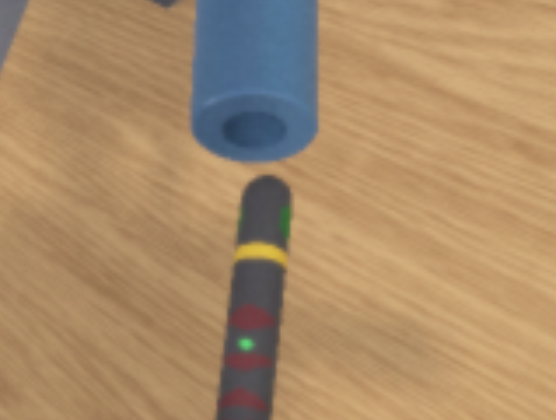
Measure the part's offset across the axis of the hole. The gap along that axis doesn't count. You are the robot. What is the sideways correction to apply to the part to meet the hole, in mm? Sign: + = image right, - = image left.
-1.9 mm

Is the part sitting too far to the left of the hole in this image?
No

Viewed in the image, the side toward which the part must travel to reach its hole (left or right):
Left

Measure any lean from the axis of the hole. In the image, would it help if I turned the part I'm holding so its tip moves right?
No

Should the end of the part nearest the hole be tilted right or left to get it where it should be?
left
